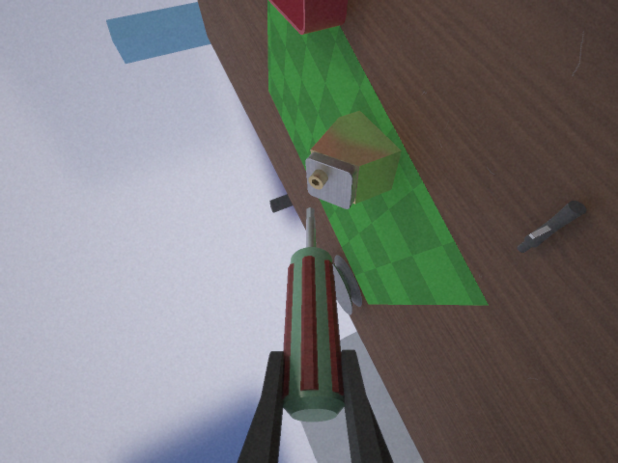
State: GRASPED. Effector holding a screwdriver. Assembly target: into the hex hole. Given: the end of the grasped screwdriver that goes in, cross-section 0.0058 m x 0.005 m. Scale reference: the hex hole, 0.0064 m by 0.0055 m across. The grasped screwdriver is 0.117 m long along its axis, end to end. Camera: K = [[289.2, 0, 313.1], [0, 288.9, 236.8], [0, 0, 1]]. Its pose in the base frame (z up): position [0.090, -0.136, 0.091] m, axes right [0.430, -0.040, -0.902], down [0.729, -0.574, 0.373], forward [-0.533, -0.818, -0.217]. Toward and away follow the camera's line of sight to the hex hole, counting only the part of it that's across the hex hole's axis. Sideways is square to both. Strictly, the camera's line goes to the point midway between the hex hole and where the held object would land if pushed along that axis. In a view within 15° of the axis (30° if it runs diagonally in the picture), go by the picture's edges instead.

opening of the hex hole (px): (315, 182)
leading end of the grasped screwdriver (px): (310, 210)
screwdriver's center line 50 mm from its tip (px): (311, 270)
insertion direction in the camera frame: [0.50, -0.72, 0.48]
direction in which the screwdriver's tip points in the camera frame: [-0.02, -0.70, 0.72]
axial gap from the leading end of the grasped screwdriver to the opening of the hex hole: 25.8 mm
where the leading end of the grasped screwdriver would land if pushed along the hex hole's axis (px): (329, 185)
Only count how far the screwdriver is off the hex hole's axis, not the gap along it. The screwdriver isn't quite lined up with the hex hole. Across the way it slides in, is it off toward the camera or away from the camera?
toward
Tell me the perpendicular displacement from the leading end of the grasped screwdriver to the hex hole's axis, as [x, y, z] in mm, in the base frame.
[-9.1, -2.7, 6.2]
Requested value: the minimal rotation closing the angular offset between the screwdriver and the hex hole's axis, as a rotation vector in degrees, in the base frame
[9, -31, -6]
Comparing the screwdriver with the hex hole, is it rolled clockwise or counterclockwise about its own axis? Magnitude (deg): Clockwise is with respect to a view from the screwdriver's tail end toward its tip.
Hard to tell from this view: somewhere between 19.0 degrees clockwise and 27.0 degrees counterclockwise. A closer look or another angle would help.
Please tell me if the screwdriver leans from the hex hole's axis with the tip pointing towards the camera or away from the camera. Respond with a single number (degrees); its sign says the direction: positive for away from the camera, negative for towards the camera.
25.4
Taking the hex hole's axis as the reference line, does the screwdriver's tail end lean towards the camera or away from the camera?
towards
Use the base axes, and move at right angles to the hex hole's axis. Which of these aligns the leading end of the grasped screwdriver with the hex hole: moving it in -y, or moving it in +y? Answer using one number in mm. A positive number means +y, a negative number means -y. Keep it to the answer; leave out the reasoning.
-2.7
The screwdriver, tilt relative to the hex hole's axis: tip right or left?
left
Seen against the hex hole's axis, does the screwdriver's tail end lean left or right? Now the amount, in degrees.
right, 22.1 degrees
